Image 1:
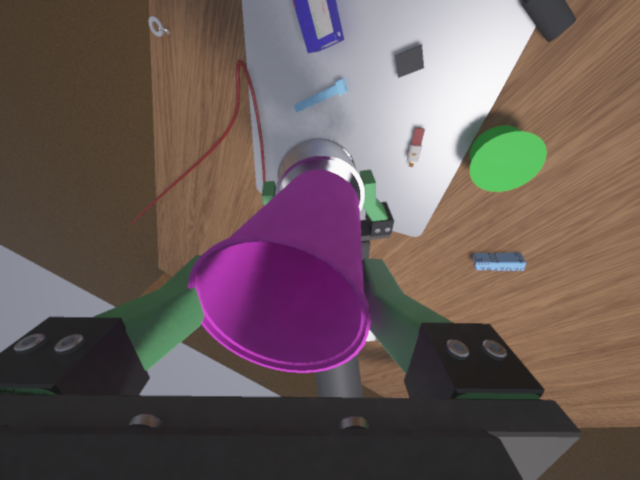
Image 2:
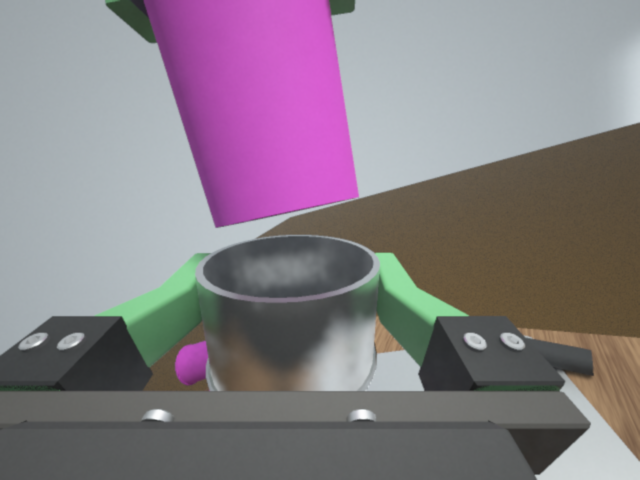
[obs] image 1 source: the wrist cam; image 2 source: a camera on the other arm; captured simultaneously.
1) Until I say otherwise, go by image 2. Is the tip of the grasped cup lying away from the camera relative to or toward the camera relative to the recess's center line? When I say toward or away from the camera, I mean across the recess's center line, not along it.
Away

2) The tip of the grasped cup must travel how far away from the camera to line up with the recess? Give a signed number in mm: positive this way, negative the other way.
-2.7

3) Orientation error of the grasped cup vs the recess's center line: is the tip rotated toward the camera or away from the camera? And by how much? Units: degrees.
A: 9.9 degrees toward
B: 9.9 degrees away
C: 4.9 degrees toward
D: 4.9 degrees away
A

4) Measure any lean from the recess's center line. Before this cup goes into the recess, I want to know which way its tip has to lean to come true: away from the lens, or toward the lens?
Away from the lens
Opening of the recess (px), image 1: [320, 200]
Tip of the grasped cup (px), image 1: [320, 208]
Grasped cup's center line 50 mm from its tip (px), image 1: [302, 252]
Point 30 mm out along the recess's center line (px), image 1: [323, 225]
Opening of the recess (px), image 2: [291, 256]
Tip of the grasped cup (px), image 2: [289, 212]
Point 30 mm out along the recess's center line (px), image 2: [288, 168]
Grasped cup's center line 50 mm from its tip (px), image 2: [253, 58]
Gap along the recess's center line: 15.4 mm
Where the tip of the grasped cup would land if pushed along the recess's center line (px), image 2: [291, 254]
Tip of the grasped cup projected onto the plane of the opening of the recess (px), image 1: [318, 197]
